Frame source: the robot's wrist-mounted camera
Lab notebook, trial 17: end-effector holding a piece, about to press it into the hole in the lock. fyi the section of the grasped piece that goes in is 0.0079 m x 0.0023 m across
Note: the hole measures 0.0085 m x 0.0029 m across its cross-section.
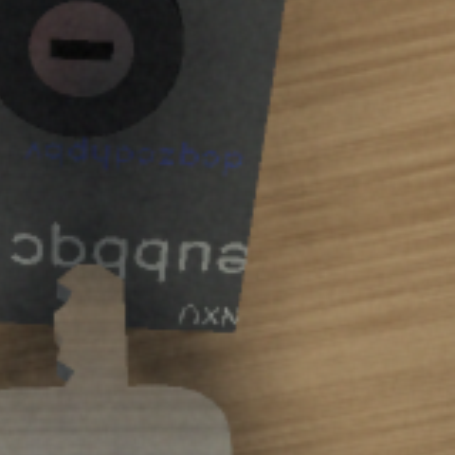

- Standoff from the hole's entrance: 44 mm
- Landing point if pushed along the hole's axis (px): (91, 70)
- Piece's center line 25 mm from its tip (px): (90, 425)
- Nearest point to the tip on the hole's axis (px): (75, 250)

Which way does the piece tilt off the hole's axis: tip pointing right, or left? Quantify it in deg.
Left, 1 degree
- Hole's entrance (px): (81, 49)
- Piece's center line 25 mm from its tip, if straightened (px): (84, 423)

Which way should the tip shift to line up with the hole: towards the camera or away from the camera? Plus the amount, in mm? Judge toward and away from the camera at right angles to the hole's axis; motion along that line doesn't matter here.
Towards, 3 mm

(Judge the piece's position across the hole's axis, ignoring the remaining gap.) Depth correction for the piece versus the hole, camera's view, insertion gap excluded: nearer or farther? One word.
nearer
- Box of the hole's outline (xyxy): [49, 38, 113, 61]
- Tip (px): (87, 272)
